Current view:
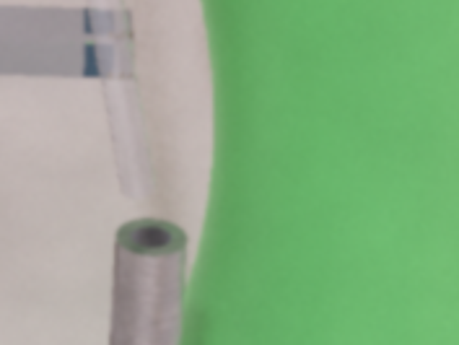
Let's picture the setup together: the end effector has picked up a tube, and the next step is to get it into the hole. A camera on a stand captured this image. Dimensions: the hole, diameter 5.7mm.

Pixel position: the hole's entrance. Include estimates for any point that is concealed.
(151, 236)
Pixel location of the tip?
(138, 189)
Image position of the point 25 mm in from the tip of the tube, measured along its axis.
(109, 26)
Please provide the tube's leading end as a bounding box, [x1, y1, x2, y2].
[121, 180, 156, 198]
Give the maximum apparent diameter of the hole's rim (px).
41 px
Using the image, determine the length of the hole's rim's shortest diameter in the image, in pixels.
21 px
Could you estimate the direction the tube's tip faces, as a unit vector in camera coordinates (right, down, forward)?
[0.16, 0.94, 0.30]
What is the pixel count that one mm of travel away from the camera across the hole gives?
3.8
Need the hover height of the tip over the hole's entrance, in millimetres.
5.9 mm
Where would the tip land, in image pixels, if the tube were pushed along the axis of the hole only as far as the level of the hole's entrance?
(136, 227)
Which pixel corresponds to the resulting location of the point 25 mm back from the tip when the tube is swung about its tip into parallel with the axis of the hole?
(148, 25)
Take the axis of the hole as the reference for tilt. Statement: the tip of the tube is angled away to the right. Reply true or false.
true
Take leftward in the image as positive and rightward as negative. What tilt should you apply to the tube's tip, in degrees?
12°
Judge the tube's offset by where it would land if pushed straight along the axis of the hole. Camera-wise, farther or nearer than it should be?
Farther
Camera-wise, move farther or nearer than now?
Nearer
